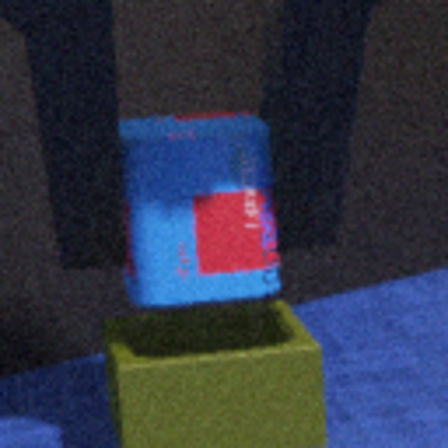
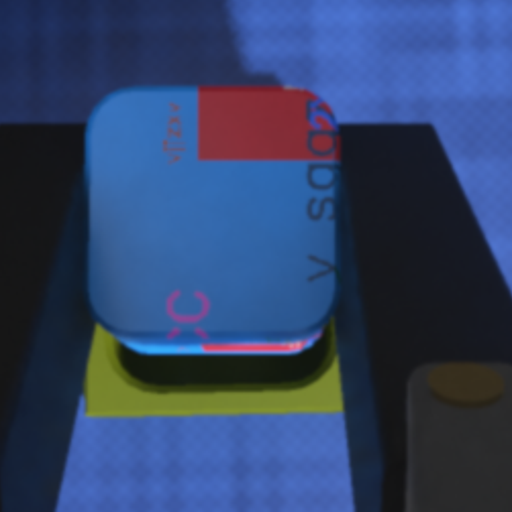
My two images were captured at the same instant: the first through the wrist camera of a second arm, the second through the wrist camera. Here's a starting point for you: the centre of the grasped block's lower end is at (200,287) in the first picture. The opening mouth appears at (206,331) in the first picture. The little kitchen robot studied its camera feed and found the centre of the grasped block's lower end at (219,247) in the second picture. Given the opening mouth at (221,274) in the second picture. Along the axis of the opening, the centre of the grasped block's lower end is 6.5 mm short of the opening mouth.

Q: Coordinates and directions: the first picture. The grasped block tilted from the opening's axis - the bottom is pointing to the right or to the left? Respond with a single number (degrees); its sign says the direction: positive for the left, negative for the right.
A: 0

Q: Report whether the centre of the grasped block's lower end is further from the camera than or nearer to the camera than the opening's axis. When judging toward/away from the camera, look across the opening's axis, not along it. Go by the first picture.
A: further

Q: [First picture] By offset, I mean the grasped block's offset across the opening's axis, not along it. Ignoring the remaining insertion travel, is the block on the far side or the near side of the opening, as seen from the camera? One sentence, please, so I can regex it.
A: It is on the far side.

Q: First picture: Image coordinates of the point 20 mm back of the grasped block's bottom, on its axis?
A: (190,157)

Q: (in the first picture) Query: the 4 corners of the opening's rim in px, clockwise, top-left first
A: (121,321), (269,306), (296,342), (136,359)

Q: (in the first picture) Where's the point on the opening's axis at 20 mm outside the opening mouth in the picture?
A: (195,202)

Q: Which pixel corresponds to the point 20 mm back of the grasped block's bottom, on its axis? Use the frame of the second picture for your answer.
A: (213,218)

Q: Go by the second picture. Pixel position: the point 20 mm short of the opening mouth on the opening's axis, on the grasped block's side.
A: (216,250)

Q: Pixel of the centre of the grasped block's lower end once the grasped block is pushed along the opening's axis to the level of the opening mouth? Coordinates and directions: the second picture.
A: (220,255)

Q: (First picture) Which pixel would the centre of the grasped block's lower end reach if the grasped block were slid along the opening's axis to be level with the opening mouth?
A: (204,328)
